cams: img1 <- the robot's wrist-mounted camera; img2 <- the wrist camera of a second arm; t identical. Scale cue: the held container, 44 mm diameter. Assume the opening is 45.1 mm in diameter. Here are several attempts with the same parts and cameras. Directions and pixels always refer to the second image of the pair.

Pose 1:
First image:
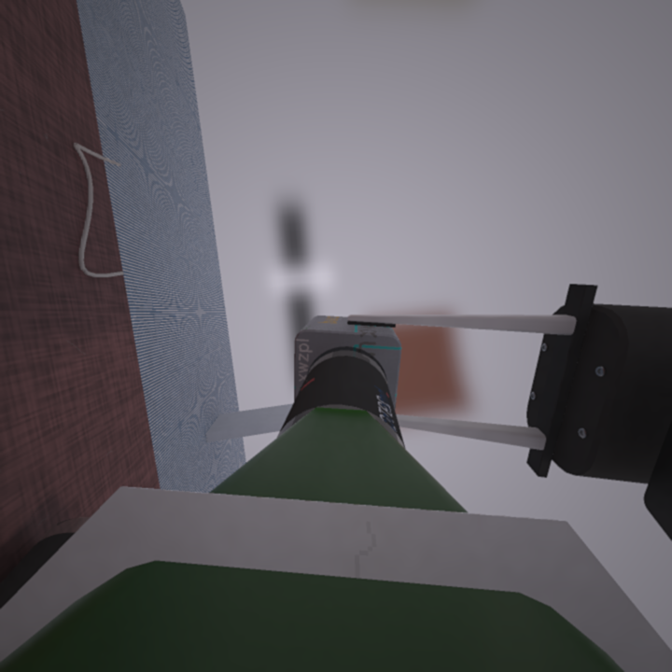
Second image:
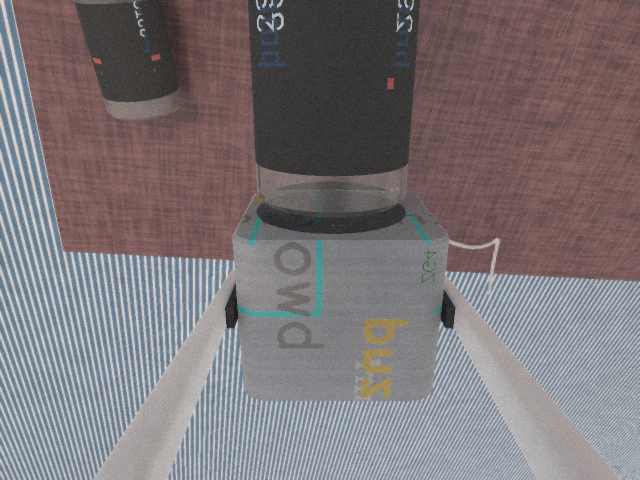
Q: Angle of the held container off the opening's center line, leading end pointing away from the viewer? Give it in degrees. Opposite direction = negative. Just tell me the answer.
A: 0
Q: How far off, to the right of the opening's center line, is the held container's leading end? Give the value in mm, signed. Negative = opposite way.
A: 0.0
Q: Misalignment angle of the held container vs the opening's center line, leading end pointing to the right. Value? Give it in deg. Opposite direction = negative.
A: 0

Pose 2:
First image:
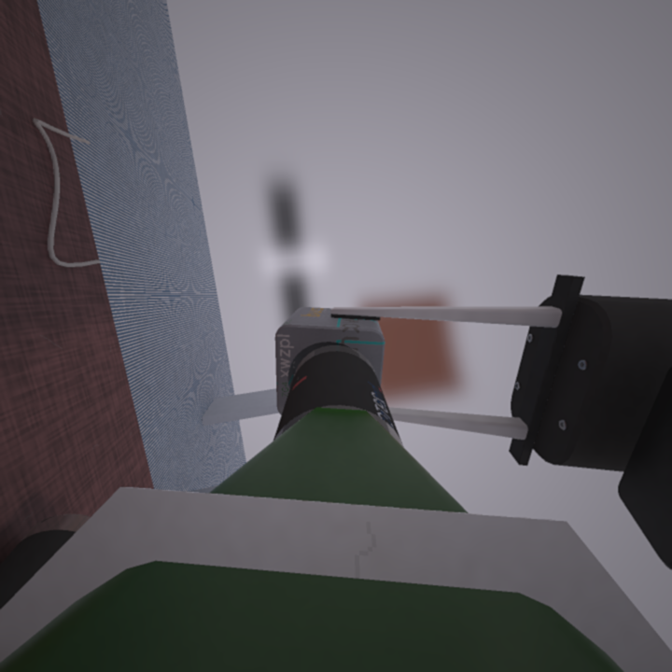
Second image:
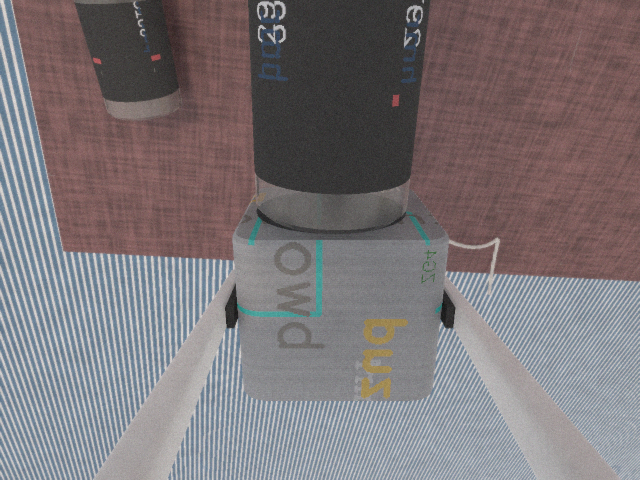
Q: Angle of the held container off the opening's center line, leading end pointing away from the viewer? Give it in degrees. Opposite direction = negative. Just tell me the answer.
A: 4
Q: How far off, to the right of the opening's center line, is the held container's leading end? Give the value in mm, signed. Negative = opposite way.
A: 0.0
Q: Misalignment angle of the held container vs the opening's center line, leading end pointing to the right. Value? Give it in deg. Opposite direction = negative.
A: -1
